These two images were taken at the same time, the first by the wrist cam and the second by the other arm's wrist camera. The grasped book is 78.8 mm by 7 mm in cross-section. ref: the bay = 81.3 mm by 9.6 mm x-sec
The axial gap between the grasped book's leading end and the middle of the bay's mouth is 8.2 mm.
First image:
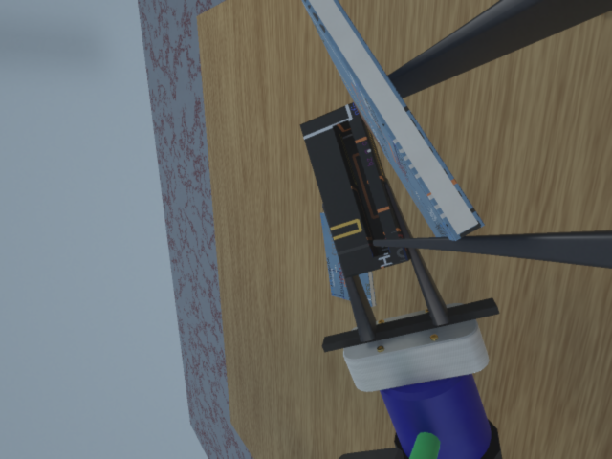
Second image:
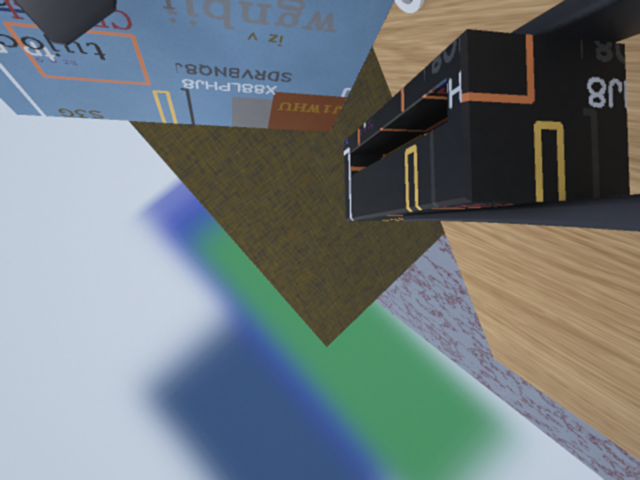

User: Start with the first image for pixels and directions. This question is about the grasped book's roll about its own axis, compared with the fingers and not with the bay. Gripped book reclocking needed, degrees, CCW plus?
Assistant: -27°
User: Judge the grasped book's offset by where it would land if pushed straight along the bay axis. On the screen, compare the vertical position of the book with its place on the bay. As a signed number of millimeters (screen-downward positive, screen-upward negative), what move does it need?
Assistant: +6.3 mm
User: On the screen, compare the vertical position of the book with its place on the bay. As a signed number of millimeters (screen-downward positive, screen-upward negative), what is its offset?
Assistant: -6.3 mm
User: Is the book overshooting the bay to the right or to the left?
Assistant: right
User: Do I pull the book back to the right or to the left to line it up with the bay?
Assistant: left
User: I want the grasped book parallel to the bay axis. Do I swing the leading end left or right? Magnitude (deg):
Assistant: 1° right
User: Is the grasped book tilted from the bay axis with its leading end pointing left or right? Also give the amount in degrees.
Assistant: 1° left
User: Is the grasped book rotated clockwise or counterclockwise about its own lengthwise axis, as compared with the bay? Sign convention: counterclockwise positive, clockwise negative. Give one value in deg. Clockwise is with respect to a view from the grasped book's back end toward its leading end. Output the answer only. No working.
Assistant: 13
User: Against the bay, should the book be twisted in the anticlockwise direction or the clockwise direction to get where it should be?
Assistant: clockwise
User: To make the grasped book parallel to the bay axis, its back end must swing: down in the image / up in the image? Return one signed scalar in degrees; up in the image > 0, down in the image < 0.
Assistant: 1
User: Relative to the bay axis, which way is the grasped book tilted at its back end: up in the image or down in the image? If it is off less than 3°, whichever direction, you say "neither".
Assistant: neither
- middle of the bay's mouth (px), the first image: (360, 187)
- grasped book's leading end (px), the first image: (403, 171)
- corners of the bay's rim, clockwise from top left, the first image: (332, 125), (347, 119), (389, 252), (373, 257)
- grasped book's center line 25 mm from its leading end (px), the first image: (400, 162)
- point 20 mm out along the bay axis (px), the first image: (353, 182)
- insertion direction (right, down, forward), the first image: [0.32, 0.05, 0.95]
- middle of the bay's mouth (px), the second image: (383, 142)
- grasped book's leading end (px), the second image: (358, 63)
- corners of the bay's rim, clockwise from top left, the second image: (348, 154), (445, 80), (447, 121), (349, 175)
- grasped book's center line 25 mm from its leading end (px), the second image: (282, 56)
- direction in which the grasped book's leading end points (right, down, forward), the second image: [0.98, 0.00, 0.22]
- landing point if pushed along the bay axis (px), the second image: (382, 65)
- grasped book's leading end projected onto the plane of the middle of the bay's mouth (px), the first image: (404, 173)
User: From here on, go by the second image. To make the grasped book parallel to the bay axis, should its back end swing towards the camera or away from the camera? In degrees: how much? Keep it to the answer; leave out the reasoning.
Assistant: 1° away
